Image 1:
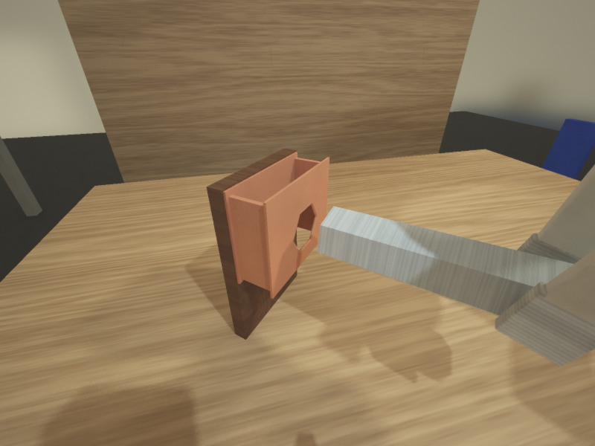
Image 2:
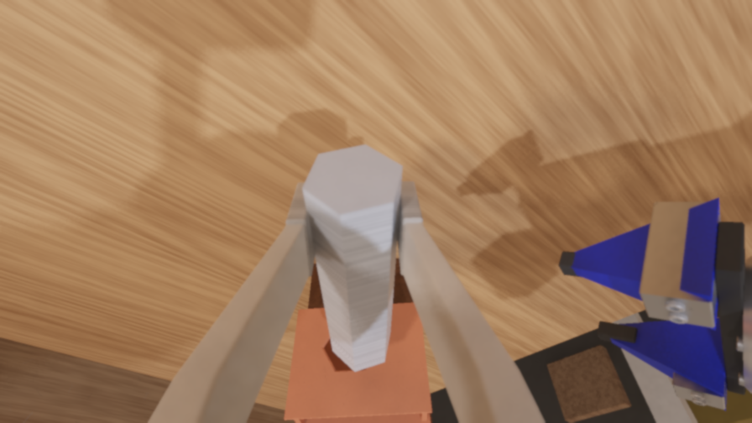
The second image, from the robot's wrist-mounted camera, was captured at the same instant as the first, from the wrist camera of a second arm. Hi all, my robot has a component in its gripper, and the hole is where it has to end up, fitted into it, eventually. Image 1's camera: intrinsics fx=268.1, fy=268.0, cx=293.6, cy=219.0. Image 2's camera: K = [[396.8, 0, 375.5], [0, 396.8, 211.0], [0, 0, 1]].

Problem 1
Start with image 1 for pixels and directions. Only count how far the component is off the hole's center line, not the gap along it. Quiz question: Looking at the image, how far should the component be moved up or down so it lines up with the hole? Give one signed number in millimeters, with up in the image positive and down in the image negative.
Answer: -2 mm
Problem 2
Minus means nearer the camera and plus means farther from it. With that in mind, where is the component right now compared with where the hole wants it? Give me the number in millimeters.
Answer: -13 mm
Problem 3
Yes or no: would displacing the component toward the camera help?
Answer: No
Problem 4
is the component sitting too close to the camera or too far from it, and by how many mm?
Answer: too close to the camera, 13 mm
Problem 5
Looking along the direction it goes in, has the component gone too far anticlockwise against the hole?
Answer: Yes
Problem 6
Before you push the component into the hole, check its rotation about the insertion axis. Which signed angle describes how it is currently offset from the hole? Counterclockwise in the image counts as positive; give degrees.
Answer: +17°
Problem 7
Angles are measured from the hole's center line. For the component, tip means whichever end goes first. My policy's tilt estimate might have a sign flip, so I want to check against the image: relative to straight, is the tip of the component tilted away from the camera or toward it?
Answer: The tip is tilted away from the camera.
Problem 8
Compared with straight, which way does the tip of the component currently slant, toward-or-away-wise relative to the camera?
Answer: Away from the camera
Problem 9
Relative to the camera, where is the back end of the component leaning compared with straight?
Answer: Toward the camera
